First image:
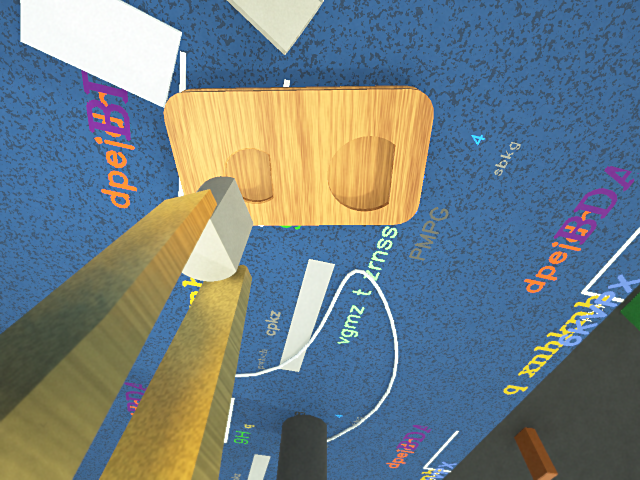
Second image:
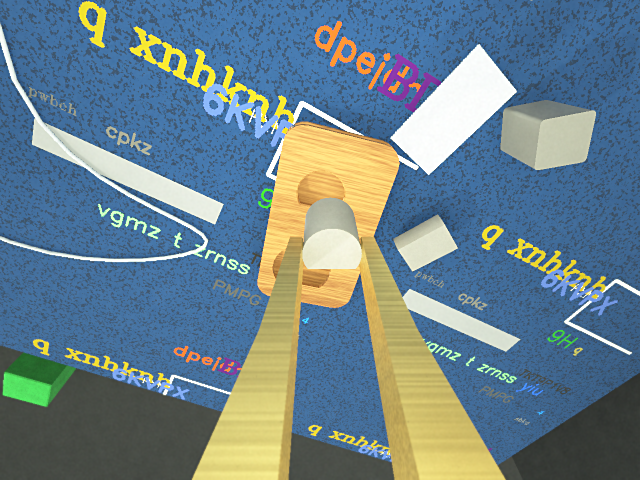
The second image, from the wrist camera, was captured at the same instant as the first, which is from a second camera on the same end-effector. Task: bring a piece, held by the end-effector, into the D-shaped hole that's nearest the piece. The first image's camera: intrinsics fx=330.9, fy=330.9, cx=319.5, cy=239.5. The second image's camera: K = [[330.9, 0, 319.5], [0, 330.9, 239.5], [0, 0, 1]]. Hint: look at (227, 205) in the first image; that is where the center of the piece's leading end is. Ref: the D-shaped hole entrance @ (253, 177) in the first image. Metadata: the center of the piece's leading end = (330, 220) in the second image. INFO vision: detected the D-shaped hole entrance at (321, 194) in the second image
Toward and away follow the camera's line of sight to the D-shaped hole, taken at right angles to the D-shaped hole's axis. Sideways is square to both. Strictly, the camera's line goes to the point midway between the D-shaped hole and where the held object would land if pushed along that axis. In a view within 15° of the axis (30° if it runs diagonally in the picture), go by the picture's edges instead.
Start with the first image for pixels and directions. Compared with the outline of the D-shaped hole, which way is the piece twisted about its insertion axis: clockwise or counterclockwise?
It's twisted counterclockwise.

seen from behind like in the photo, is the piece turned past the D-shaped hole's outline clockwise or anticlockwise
anticlockwise

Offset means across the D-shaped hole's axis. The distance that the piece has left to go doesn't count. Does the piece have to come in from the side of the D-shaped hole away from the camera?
No

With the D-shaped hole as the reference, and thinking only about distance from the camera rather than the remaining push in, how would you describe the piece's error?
Closer to the camera than the target

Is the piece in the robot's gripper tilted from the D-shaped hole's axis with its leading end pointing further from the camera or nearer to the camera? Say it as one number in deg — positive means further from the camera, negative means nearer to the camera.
0
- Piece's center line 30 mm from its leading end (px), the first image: (207, 243)
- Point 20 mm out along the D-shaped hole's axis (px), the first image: (245, 192)
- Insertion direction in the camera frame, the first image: [0.01, -0.54, 0.84]
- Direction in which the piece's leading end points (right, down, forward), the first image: [0.01, -0.54, 0.84]
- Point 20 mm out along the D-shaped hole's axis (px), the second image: (321, 206)
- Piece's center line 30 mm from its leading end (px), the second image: (331, 249)
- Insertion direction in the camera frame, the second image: [0.00, -0.50, 0.87]
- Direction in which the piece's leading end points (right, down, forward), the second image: [0.00, -0.50, 0.87]
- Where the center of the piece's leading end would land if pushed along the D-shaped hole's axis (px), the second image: (328, 191)
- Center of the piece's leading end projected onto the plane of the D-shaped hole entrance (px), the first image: (246, 170)

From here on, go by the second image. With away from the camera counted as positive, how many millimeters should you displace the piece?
2 mm

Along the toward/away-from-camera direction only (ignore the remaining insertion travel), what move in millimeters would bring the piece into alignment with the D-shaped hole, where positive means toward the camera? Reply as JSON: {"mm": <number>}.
{"mm": -2}
